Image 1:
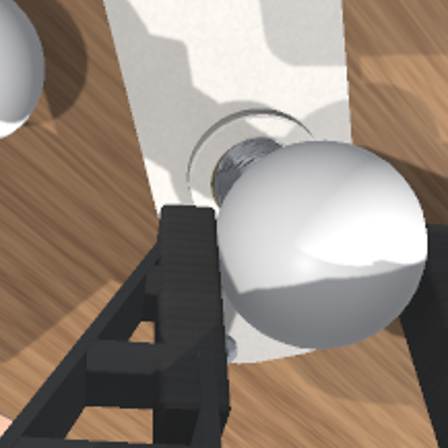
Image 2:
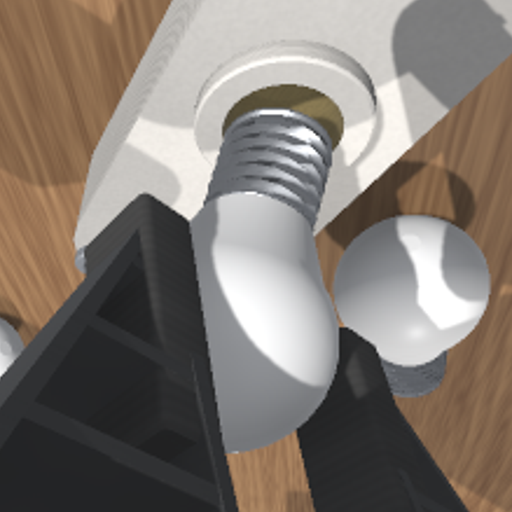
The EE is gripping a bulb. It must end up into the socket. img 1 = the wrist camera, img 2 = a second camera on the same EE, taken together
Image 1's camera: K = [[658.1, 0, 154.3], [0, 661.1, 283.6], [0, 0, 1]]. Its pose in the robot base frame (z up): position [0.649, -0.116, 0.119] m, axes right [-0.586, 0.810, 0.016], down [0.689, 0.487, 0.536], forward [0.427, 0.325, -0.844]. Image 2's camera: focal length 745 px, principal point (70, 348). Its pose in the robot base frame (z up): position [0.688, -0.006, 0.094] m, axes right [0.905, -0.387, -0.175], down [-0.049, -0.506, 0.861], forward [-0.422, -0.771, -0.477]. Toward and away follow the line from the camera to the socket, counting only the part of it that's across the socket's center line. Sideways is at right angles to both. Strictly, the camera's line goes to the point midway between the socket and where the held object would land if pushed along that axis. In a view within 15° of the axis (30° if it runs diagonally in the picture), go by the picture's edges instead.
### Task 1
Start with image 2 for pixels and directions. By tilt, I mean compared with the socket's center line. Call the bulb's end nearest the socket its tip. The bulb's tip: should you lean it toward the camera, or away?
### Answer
away
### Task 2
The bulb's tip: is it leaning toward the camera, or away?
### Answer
toward
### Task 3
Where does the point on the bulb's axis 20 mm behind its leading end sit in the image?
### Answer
(242, 272)
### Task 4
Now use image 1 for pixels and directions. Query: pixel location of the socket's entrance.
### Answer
(256, 182)
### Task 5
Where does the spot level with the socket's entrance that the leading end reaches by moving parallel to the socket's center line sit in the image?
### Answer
(254, 176)
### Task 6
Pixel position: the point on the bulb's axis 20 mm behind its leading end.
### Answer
(292, 220)
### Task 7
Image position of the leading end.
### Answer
(255, 179)
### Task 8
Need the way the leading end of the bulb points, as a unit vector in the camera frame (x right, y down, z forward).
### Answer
[-0.11, -0.41, 0.90]
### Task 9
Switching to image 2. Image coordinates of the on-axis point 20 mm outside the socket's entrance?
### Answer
(274, 257)
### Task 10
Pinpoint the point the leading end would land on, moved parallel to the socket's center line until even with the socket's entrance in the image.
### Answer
(278, 137)
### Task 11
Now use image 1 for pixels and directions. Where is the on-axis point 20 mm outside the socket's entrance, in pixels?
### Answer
(277, 241)
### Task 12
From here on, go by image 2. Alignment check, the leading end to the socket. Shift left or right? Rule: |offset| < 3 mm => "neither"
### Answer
neither
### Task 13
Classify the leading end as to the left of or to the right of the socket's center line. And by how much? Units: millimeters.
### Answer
0 mm
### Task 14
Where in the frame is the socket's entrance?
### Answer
(281, 131)
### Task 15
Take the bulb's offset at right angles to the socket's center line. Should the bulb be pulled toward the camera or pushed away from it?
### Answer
pulled
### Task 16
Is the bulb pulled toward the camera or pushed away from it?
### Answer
pushed
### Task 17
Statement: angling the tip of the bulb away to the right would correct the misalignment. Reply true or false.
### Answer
false
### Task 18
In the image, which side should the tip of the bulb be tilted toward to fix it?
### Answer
Left
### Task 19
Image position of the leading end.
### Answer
(278, 144)
